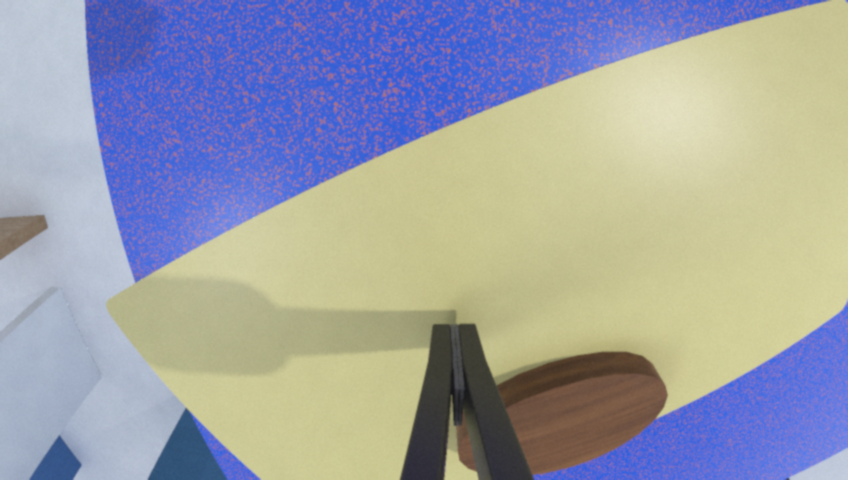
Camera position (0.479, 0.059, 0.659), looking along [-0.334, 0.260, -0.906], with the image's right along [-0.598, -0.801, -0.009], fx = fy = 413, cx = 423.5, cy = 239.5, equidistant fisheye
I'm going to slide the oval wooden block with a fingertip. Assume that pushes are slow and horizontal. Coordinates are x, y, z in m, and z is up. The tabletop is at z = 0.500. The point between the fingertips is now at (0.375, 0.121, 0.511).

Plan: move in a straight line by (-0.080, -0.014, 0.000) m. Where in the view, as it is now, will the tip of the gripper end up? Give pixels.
(554, 415)

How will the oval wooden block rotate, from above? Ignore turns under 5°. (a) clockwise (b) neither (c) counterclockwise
b
